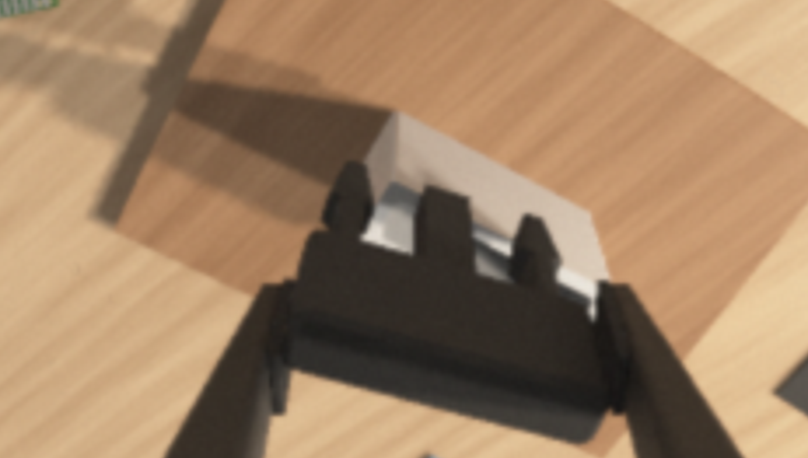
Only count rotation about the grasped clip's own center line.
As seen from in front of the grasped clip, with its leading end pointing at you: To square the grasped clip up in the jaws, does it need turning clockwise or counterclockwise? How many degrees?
18 degrees clockwise
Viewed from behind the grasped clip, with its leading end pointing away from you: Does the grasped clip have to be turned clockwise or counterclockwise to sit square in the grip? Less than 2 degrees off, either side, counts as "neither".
Counterclockwise
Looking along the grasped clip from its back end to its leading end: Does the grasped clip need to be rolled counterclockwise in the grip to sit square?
Yes
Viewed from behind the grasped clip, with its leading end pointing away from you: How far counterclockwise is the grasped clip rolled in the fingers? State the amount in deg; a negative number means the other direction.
-18
